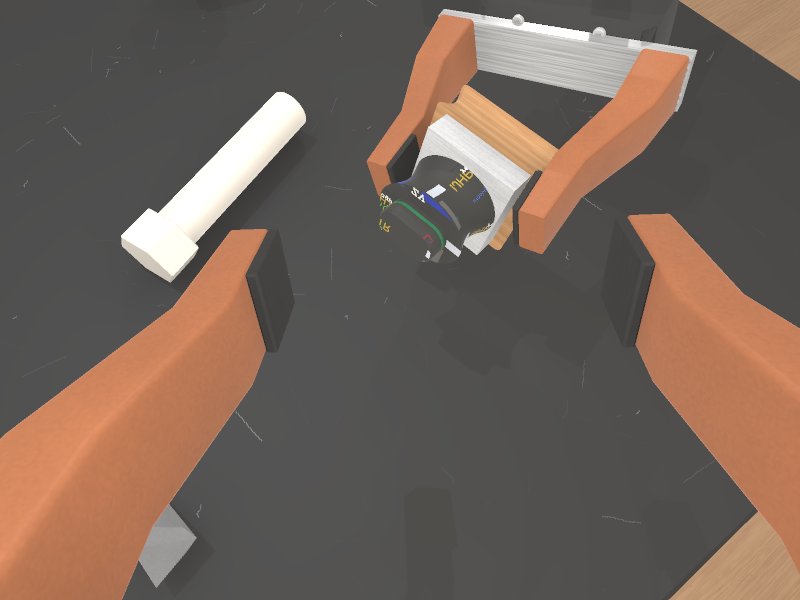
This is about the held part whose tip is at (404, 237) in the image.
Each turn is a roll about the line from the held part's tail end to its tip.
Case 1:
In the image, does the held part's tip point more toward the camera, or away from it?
Toward
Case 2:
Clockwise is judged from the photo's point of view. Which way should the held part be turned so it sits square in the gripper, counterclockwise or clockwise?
Counterclockwise
